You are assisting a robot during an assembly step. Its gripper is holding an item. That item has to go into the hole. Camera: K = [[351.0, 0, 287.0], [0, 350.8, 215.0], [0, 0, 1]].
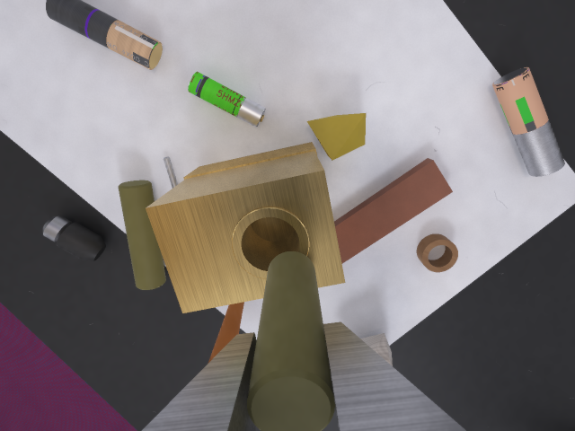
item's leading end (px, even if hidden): [291, 272]
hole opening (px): [270, 245]
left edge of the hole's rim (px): [241, 243]
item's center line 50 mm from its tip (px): [291, 337]
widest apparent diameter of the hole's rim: 59 px
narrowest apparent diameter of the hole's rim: 54 px
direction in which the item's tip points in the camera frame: [0.01, -0.27, 0.96]
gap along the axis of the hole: 0.5 mm
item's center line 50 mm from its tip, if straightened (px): [292, 342]
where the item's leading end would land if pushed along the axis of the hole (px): [291, 271]
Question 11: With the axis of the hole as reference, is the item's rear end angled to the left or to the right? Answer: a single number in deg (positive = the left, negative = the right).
+1
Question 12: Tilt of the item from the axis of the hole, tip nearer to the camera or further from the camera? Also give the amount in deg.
further, 2°
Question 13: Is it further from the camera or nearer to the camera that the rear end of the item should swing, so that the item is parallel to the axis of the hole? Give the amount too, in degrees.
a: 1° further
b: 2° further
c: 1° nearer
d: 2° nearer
b
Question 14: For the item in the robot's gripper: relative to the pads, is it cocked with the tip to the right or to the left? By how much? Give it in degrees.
0°
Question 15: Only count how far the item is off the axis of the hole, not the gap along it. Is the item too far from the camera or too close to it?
Too far from the camera, by 12.9 mm.
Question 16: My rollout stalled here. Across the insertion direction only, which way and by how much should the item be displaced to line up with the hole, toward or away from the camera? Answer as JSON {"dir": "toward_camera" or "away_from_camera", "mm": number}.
{"dir": "toward_camera", "mm": 12.9}
